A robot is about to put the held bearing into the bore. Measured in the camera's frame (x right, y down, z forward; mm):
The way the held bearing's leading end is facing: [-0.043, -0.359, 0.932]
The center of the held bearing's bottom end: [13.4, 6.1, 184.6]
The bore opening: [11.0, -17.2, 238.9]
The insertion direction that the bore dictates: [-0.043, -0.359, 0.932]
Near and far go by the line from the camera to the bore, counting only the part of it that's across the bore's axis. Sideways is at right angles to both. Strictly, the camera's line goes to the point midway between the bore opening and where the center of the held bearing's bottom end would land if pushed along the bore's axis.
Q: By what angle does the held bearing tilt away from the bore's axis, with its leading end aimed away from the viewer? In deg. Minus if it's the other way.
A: 0
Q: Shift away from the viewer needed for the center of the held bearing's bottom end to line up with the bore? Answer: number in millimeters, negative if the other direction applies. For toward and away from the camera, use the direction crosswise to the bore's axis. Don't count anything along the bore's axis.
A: -2
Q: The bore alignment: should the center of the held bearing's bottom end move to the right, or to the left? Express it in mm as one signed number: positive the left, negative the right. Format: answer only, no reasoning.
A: -1
